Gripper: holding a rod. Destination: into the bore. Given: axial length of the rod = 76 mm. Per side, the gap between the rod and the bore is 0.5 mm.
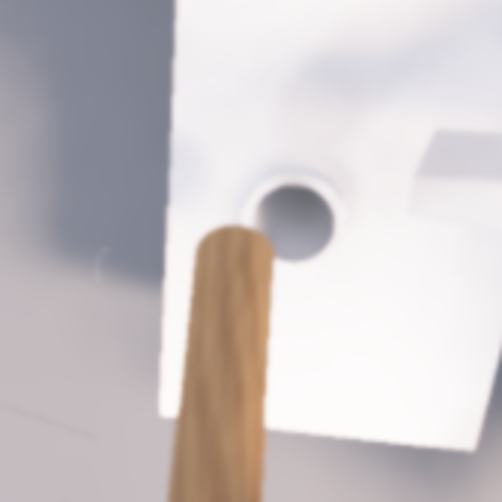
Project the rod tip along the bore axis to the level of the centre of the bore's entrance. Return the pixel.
(241, 216)
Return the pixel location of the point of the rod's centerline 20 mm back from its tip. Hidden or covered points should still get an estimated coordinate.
(225, 369)
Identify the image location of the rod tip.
(234, 258)
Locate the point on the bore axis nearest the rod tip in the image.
(288, 266)
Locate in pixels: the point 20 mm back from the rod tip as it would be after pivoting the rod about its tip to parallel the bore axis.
(219, 343)
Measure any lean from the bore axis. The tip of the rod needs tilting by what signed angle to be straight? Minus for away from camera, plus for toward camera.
-10°
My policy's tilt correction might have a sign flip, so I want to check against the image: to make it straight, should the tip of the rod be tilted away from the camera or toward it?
The tip should be tilted away from the camera.
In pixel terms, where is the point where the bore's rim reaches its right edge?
(335, 230)
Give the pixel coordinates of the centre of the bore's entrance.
(293, 224)
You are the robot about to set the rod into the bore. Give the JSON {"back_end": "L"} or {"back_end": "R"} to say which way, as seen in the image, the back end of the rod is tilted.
{"back_end": "R"}
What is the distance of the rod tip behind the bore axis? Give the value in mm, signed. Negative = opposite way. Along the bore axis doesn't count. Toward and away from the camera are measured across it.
0
